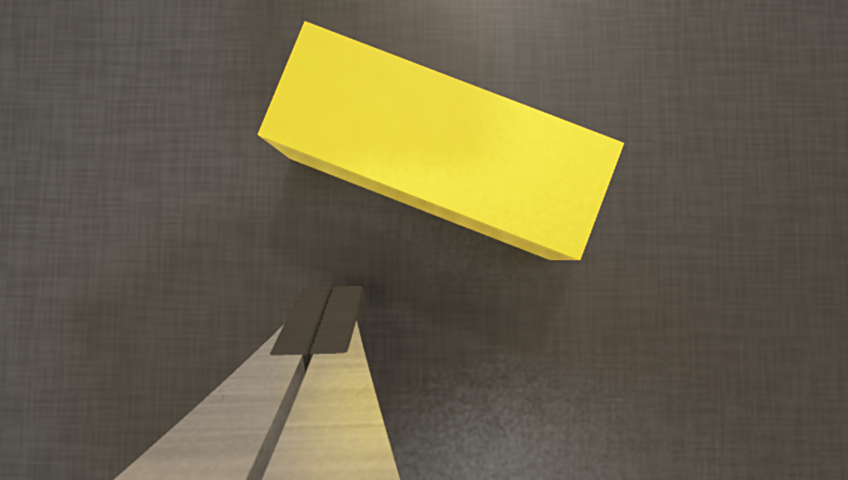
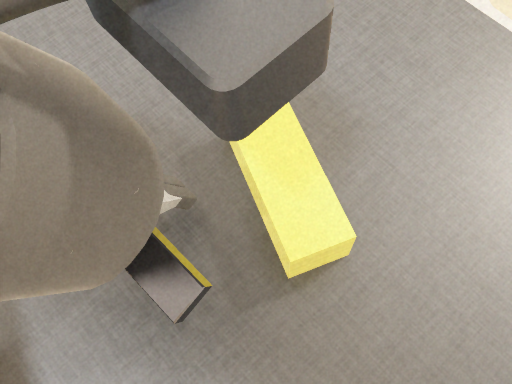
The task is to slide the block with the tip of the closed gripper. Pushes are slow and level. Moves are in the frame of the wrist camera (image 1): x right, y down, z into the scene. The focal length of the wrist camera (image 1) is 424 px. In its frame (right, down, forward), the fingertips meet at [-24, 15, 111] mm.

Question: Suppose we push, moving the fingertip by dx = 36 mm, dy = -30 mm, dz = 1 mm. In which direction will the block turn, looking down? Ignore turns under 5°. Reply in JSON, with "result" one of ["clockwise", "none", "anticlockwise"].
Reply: {"result": "anticlockwise"}
